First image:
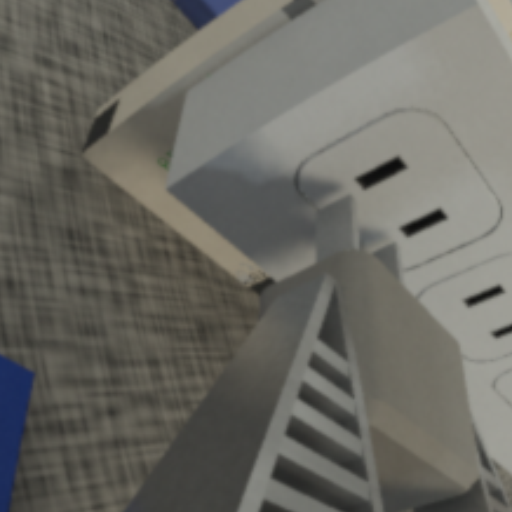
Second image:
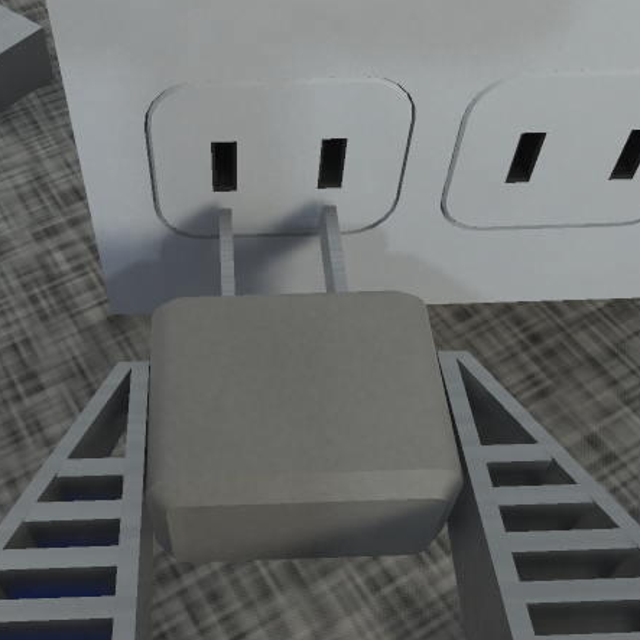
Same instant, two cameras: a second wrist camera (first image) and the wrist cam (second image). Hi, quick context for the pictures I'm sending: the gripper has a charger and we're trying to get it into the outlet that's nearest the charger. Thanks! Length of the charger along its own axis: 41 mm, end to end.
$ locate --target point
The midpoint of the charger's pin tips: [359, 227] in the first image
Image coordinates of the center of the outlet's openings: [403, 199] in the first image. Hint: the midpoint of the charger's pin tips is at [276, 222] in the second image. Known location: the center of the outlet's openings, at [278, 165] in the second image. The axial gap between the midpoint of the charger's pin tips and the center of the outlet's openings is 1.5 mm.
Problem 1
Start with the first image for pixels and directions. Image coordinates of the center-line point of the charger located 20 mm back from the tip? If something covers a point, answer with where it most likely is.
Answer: [366, 333]
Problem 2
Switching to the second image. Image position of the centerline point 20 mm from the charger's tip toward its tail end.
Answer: [287, 353]
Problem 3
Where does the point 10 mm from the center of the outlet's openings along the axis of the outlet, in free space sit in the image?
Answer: [283, 227]
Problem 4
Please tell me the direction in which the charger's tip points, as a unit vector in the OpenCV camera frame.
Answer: [-0.03, -0.80, 0.60]
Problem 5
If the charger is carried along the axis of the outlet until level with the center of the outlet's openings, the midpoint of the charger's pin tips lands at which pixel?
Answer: [275, 214]
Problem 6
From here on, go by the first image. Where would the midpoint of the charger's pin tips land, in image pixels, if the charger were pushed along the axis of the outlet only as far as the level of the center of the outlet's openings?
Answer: [358, 221]
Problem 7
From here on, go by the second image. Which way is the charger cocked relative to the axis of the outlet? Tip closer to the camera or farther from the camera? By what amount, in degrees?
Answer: 0°
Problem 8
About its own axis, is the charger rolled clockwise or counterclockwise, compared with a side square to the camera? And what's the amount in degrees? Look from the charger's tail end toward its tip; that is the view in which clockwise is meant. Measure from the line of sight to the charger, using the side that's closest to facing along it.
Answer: 5° clockwise
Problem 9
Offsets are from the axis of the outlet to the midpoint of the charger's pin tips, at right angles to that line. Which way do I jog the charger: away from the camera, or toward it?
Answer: toward
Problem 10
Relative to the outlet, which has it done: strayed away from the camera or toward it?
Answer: away
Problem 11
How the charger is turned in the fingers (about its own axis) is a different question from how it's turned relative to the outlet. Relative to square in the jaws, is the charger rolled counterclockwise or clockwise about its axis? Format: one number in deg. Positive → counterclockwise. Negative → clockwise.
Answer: 0
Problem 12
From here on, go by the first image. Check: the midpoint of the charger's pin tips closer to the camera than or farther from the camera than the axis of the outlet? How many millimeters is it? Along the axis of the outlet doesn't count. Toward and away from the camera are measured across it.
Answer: 3.7 mm farther
